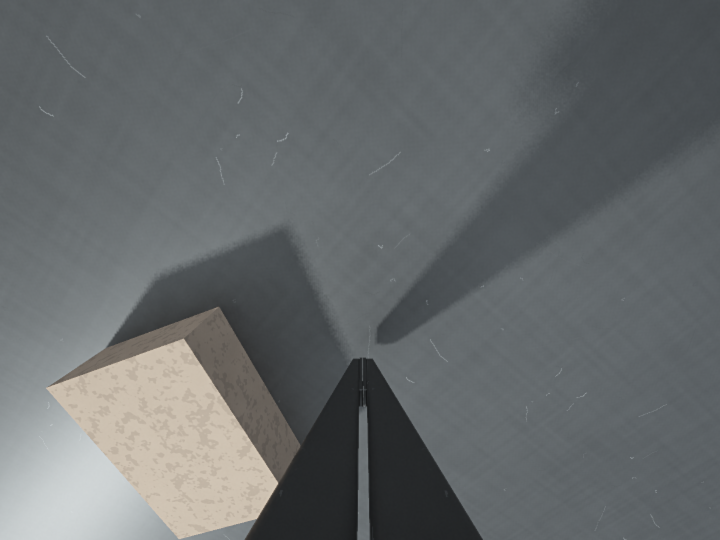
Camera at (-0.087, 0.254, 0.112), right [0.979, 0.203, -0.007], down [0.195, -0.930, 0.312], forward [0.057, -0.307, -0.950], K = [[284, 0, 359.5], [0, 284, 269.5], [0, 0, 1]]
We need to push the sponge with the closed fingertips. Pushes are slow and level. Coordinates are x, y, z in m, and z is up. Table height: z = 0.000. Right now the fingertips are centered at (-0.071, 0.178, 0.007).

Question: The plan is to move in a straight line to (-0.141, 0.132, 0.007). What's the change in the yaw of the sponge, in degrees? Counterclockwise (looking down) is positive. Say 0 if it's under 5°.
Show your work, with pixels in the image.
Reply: The push goes from (362, 364) to (198, 418).
In the image, it goes mostly left.
The center of mass is at (198, 427). Projected to the push's height, it's at (205, 416).
The push's line passes through the center of mass.
Pushing left, through the center of mass, slides it with almost no turn.
Answer: 0
